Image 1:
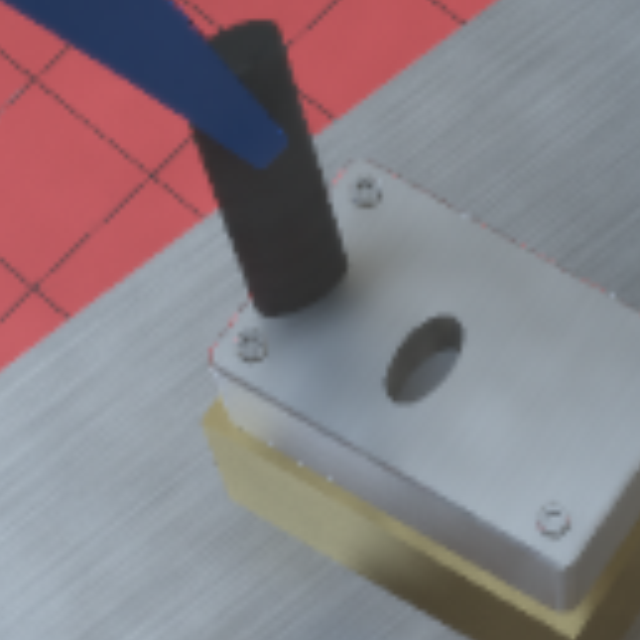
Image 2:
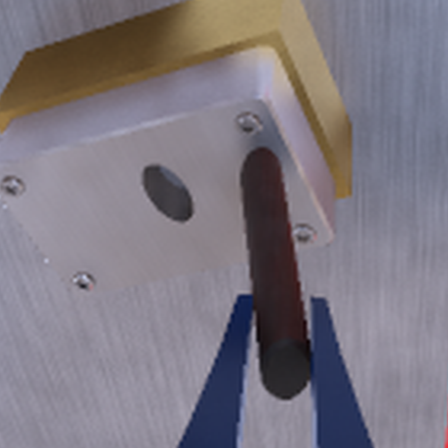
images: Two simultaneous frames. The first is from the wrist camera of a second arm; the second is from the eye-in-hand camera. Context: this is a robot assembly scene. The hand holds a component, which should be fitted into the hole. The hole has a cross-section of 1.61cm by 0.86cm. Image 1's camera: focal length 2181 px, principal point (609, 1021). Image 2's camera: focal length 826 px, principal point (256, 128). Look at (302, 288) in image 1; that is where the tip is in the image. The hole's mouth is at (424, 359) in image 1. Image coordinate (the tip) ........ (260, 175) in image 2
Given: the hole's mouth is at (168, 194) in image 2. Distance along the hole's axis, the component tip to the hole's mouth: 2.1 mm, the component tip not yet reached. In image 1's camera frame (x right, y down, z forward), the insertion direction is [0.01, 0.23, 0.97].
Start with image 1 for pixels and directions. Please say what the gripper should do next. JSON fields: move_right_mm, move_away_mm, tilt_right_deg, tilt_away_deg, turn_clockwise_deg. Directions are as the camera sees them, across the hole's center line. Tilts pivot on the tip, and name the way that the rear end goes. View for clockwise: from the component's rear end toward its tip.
{"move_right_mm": 14.8, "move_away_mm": -14.0, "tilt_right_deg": 3, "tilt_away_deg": -10, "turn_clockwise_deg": -22}

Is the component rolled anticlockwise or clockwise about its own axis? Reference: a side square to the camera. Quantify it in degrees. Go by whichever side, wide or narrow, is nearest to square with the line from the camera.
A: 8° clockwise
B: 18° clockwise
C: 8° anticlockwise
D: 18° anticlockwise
D

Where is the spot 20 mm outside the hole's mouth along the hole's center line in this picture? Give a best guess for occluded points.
(410, 282)

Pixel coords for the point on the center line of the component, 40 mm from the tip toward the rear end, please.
(232, 71)

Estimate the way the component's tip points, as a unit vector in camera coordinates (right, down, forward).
[0.09, 0.38, 0.92]

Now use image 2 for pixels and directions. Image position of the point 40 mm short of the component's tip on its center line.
(284, 354)

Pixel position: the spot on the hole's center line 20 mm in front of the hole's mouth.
(148, 269)

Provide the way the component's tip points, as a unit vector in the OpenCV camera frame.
[-0.09, -0.64, 0.77]

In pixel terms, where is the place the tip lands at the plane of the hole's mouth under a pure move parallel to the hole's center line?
(261, 168)

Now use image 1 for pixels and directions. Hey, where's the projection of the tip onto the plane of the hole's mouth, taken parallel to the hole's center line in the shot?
(304, 296)
